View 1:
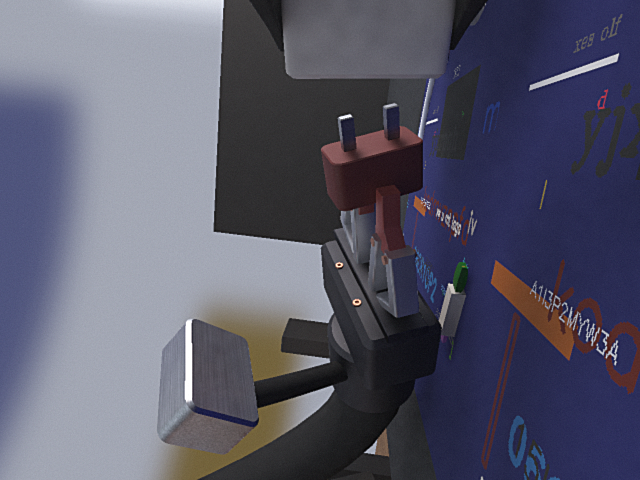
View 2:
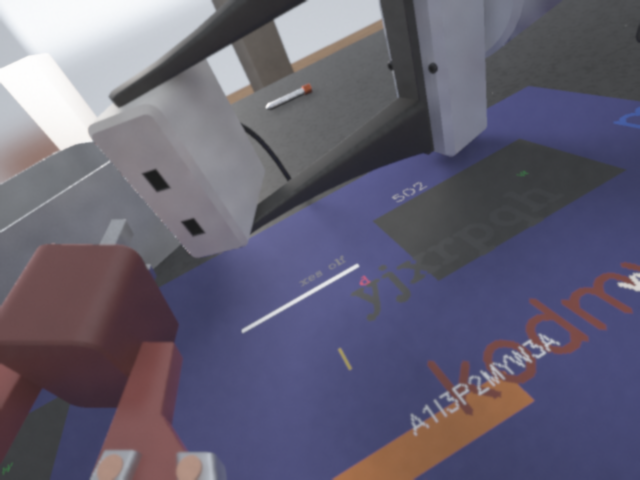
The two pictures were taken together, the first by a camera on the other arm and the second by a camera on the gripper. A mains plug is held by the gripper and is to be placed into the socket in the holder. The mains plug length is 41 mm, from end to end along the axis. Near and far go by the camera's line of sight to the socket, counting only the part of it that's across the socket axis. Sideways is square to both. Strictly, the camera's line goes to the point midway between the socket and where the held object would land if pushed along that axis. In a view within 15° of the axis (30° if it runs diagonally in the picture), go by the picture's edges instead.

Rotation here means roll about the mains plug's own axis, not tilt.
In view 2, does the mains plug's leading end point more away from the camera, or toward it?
away
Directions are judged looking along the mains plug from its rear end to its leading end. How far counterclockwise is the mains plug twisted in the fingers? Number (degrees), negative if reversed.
-2
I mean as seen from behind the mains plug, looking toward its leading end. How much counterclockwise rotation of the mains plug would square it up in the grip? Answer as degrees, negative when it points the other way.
2
